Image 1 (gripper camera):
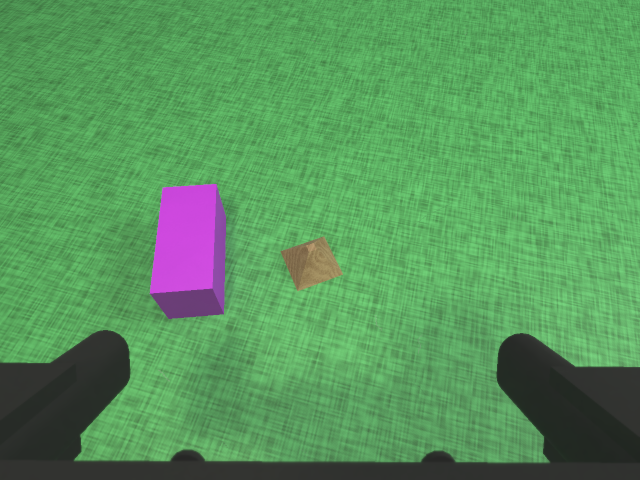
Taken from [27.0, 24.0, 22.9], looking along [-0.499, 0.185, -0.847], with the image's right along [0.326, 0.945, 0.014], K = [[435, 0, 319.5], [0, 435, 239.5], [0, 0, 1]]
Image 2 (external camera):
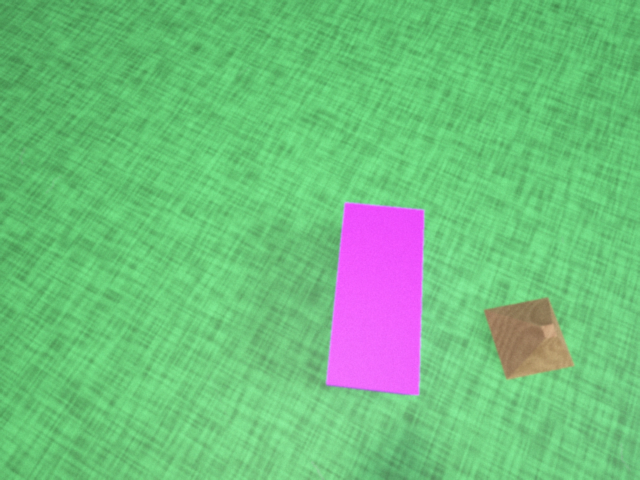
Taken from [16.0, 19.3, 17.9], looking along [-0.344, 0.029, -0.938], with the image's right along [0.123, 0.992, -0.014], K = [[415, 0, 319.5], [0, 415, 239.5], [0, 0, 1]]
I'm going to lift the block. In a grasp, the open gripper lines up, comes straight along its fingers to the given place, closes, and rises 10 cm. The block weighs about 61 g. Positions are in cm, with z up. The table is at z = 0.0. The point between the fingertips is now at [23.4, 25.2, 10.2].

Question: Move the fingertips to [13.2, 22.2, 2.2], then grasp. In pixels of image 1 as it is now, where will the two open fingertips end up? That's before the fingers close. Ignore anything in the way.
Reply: [106, 247] and [299, 249]

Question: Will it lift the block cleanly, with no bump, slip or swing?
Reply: Yes
